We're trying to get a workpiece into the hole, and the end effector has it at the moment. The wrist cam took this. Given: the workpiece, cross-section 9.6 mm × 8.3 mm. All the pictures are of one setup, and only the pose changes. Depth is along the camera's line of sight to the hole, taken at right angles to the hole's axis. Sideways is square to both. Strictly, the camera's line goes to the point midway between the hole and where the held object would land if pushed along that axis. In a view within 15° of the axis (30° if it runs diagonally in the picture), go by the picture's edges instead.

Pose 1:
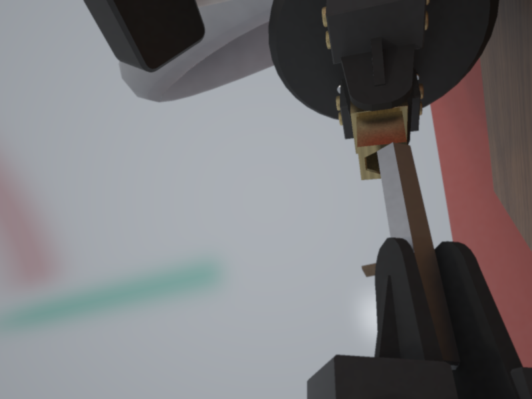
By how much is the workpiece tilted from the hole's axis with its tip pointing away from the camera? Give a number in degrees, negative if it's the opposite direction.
-4
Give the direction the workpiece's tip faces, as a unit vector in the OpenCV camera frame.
[0.06, -0.83, 0.55]

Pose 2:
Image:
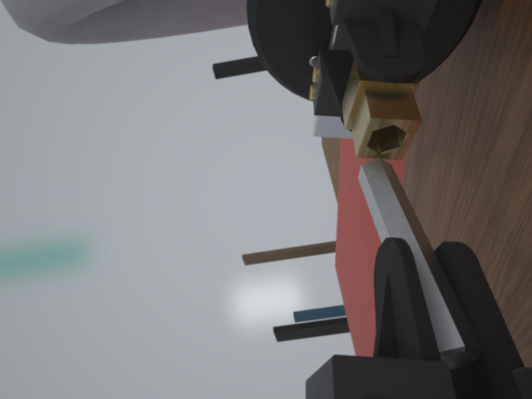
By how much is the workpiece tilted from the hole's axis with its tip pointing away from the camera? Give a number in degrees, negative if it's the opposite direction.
8
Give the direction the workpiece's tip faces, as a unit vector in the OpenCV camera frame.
[-0.05, -0.69, 0.72]

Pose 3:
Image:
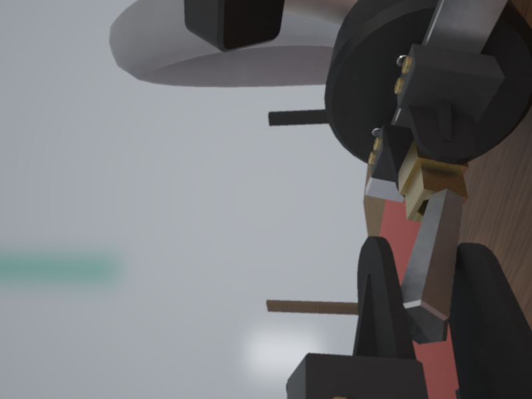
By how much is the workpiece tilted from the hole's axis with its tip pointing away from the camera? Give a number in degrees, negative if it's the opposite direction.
24
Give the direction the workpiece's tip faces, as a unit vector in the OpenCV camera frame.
[0.49, -0.38, 0.79]

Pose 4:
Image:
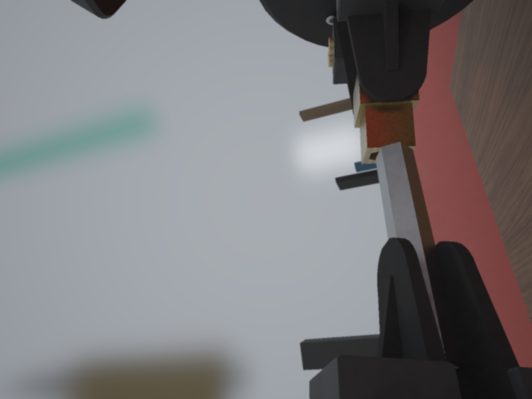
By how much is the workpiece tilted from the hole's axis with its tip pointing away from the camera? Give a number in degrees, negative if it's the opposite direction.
21
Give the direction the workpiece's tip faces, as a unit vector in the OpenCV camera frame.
[0.06, -0.83, 0.55]

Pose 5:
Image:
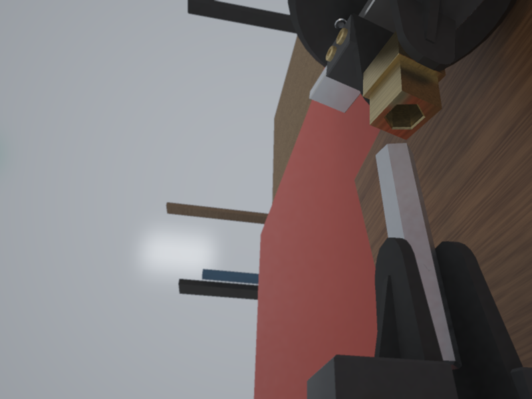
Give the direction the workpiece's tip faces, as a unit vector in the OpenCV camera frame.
[0.06, -0.83, 0.55]

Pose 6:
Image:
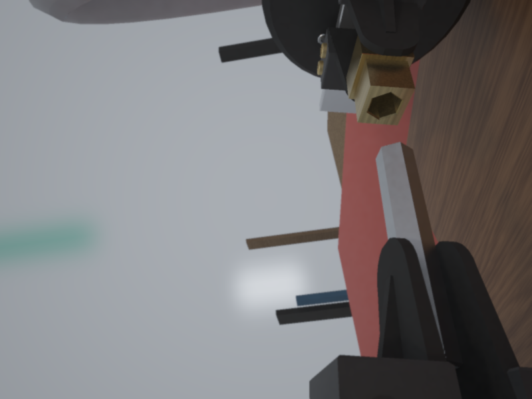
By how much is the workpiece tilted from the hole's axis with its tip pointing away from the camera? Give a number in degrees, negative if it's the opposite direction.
0
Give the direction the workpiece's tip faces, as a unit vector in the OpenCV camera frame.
[0.06, -0.83, 0.55]
